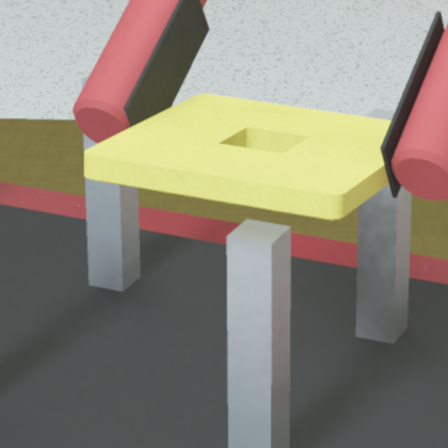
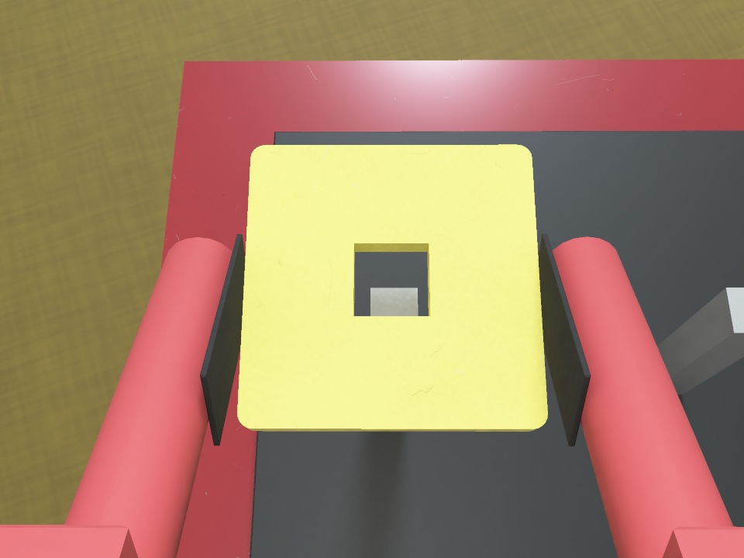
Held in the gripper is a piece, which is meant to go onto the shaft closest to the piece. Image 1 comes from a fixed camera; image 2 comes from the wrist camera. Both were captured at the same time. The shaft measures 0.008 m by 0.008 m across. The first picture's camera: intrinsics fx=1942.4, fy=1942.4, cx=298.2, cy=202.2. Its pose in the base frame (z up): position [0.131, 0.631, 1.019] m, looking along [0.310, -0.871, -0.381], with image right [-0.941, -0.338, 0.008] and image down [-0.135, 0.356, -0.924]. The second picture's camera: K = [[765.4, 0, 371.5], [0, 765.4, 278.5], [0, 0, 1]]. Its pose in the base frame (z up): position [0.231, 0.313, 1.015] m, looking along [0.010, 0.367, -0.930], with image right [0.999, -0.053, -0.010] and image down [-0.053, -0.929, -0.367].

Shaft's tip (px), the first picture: [259, 231]
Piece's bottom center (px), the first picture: [263, 164]
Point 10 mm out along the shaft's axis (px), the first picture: [259, 175]
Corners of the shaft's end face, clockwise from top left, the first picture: [226, 236], [246, 218], [290, 226], [271, 244]
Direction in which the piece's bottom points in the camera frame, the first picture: [-0.04, 0.95, 0.30]
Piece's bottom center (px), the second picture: [391, 286]
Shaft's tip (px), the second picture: [394, 310]
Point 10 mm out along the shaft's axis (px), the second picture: [395, 289]
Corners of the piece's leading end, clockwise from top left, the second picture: [255, 156], [526, 156], [542, 431], [241, 431]
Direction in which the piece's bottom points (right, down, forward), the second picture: [0.01, 0.28, 0.96]
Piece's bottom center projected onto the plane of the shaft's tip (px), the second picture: [390, 311]
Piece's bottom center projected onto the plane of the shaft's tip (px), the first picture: [263, 231]
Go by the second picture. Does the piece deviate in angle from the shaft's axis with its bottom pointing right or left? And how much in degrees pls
0°
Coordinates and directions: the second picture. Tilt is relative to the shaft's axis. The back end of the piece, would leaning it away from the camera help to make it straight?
Yes
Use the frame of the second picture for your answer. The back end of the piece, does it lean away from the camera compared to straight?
No
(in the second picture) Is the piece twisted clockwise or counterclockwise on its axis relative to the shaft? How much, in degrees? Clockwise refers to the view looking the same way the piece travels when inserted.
0°
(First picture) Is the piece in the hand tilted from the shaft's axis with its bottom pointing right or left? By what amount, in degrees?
2° left
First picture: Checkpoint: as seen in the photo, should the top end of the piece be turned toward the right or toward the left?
left
